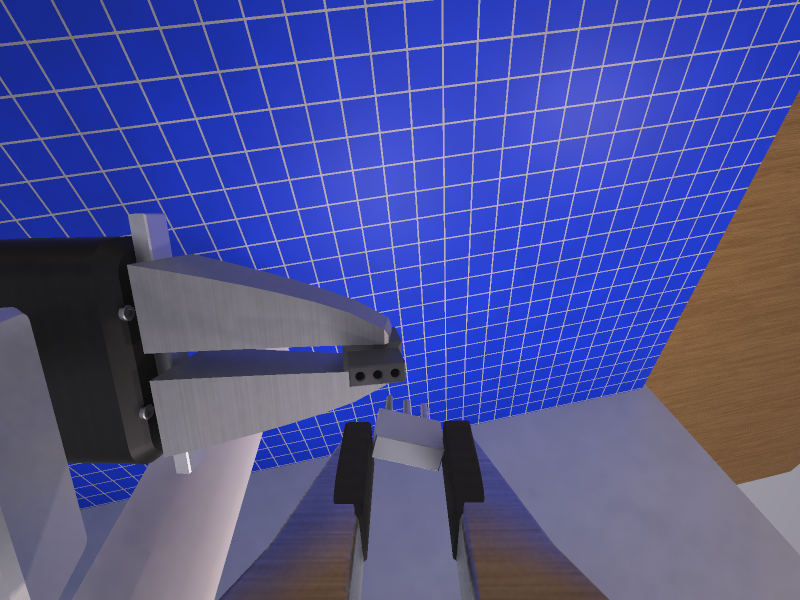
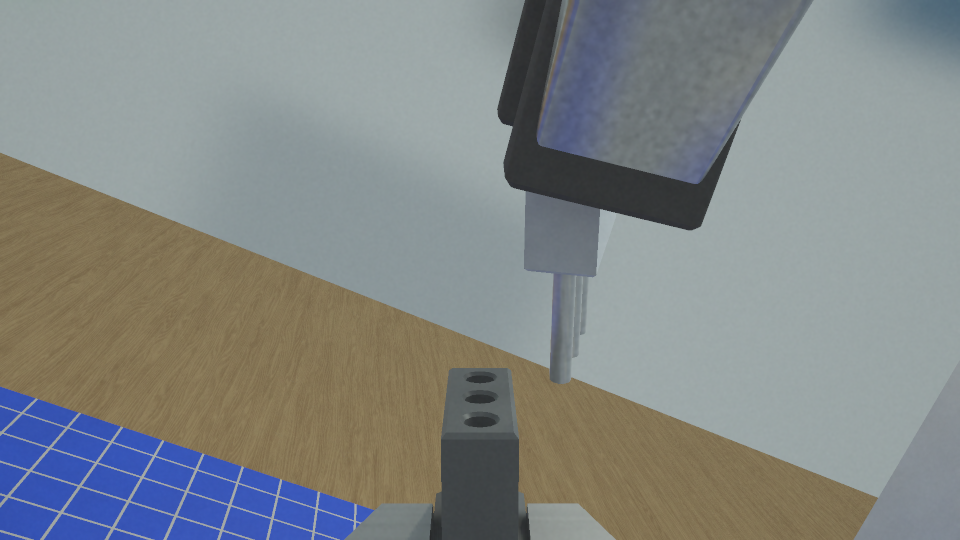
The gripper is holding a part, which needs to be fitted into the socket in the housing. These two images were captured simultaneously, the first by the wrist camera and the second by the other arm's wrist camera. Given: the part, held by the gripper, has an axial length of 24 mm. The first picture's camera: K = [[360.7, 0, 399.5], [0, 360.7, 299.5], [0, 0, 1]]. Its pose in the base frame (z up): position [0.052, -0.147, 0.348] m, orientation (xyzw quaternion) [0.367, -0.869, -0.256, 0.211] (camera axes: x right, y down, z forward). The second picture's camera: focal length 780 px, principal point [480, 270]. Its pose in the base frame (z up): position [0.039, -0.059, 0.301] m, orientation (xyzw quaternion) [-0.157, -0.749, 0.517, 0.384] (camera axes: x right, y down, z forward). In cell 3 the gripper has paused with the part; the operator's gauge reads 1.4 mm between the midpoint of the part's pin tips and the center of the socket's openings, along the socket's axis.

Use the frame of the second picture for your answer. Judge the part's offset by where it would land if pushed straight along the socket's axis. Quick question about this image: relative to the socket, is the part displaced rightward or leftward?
It's displaced rightward.
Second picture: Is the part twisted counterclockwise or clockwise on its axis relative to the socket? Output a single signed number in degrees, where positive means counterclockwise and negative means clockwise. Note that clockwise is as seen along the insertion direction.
-15
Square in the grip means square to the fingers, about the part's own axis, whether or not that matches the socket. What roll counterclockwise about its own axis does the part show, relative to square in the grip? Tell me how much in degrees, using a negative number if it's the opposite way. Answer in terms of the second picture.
-15
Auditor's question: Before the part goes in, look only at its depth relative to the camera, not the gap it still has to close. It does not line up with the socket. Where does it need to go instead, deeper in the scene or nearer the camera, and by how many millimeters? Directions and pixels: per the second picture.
Nearer the camera, 8.6 mm
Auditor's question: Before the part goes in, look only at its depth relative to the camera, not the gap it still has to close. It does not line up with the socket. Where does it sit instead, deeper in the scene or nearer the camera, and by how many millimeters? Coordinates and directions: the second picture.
Deeper in the scene, 8.6 mm
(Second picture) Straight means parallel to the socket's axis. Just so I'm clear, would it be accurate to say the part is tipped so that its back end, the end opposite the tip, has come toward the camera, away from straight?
Yes
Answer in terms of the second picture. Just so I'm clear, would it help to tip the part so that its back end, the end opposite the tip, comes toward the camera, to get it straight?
No
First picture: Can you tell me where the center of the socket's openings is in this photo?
[377, 375]
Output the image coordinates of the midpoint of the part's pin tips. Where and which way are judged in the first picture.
[406, 402]
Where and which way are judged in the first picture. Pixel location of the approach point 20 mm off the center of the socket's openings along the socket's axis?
[386, 410]
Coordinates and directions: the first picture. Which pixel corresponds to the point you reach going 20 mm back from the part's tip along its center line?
[407, 444]
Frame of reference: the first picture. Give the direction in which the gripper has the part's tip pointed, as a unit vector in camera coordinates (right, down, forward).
[0.01, -0.23, 0.97]
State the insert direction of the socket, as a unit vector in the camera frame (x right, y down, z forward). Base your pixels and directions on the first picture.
[-0.17, -0.22, 0.96]
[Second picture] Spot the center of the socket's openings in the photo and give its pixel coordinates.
[479, 396]
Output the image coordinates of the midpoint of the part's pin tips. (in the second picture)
[568, 353]
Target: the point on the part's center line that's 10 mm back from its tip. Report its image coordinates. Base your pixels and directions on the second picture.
[573, 258]
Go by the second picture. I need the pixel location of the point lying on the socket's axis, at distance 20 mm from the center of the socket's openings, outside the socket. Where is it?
[479, 169]
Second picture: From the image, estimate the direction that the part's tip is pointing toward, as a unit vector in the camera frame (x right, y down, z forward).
[0.00, 0.93, 0.37]
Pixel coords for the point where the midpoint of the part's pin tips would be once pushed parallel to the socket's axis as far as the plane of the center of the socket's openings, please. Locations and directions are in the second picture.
[568, 366]
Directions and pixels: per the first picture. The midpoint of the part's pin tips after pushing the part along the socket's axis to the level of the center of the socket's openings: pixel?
[405, 399]
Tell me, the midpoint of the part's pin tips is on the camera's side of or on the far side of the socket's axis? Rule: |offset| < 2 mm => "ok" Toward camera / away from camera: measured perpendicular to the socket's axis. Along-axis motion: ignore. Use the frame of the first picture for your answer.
far side
